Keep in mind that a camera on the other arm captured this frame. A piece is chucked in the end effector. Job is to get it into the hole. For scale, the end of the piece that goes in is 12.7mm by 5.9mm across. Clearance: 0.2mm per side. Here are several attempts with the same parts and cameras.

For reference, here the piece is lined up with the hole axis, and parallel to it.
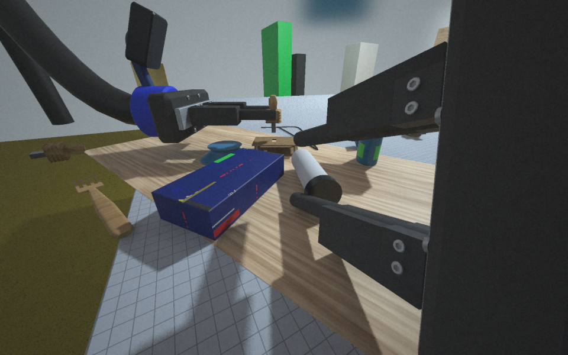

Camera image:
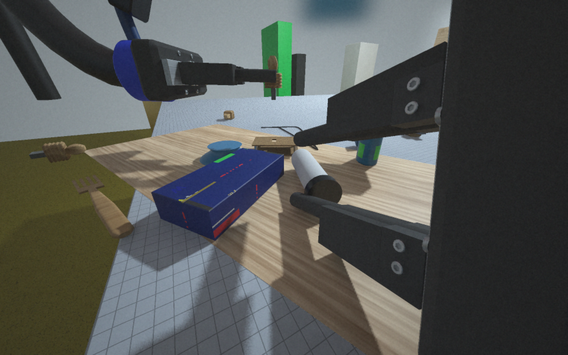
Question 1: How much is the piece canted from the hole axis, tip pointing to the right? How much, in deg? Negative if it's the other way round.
0

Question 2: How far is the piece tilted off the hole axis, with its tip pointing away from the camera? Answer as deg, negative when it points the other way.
3

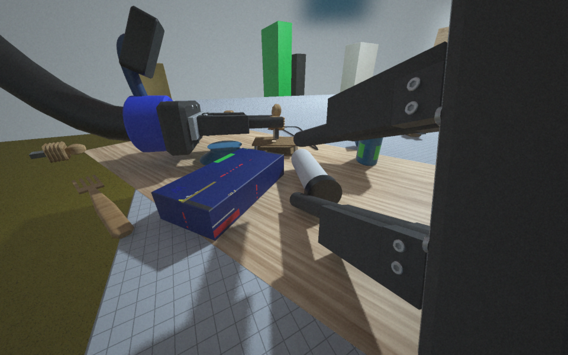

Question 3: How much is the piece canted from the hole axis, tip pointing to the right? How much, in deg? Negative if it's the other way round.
-2

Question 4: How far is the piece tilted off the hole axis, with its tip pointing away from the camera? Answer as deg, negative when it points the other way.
-21

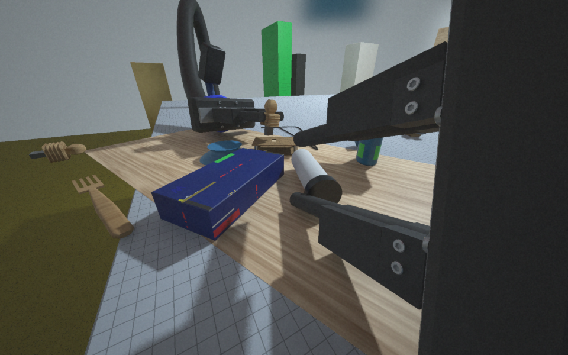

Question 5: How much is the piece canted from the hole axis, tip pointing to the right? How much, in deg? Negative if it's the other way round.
-7

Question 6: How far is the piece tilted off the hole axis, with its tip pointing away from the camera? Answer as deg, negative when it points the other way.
-4

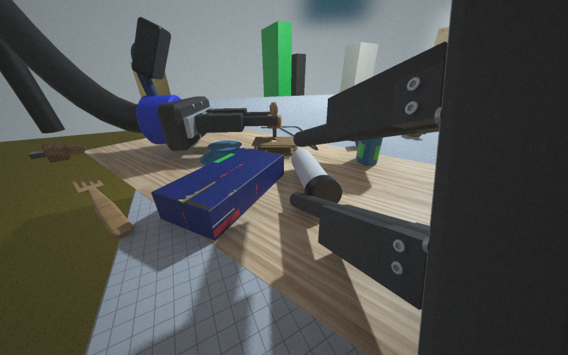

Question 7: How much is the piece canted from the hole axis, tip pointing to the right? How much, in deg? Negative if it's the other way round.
1

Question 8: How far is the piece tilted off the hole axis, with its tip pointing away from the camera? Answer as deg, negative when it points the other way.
0

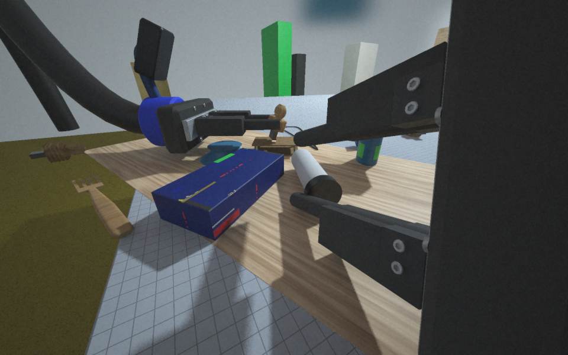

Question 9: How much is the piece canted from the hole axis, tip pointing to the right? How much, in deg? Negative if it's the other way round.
-18

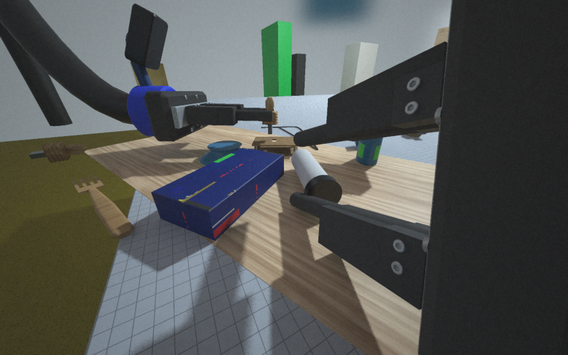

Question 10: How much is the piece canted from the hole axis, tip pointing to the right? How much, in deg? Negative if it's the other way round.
-1

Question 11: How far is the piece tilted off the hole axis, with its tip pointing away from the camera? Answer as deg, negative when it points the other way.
-3

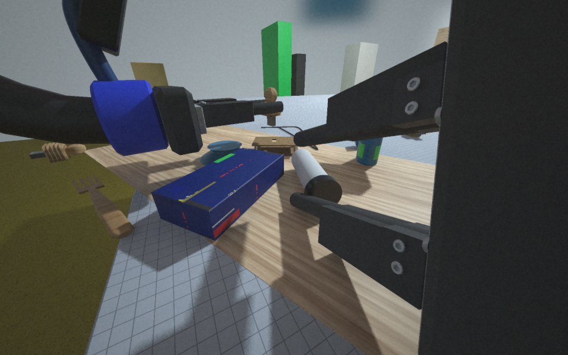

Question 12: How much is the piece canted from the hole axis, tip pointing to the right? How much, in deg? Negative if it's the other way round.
0

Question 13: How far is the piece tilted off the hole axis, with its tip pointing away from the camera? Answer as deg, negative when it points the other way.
0
